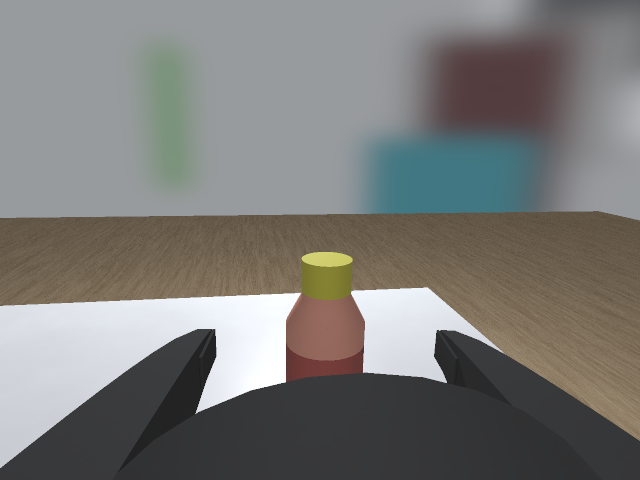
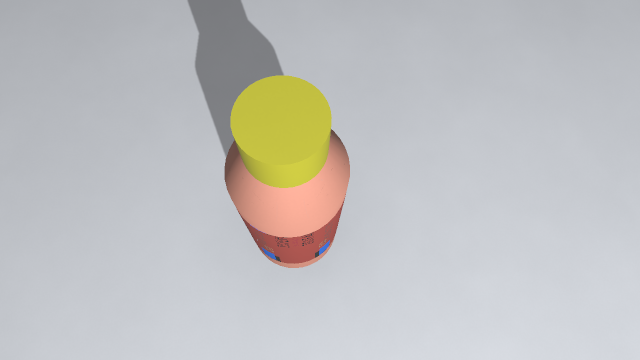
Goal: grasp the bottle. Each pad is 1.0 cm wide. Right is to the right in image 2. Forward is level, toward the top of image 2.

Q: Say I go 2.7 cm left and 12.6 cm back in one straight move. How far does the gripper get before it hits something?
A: About 8.5 cm
